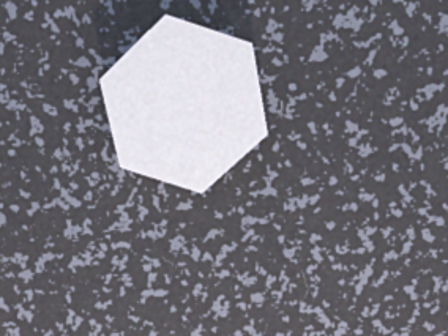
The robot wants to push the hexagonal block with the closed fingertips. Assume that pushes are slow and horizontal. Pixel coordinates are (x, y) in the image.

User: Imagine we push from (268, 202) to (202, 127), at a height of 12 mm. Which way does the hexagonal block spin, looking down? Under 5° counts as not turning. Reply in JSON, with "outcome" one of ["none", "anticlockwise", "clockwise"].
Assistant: {"outcome": "none"}
